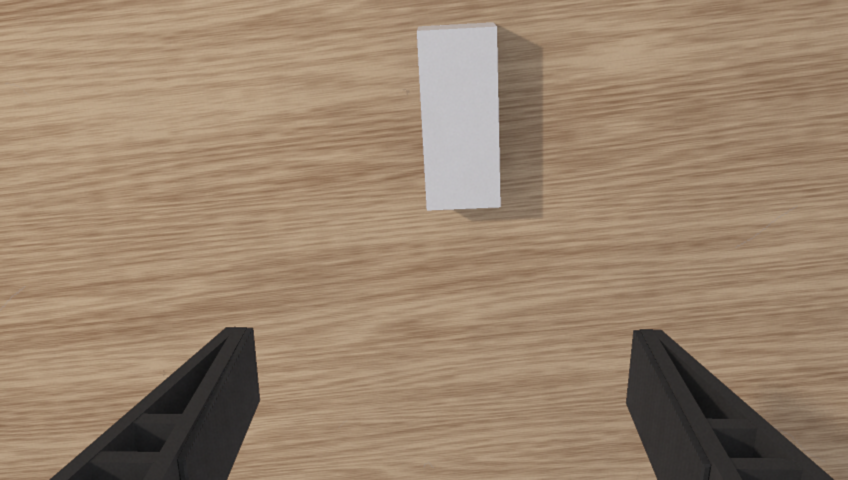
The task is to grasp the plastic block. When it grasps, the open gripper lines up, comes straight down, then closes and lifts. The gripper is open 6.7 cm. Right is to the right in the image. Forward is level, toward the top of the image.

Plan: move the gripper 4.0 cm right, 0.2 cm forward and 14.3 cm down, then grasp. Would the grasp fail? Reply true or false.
true
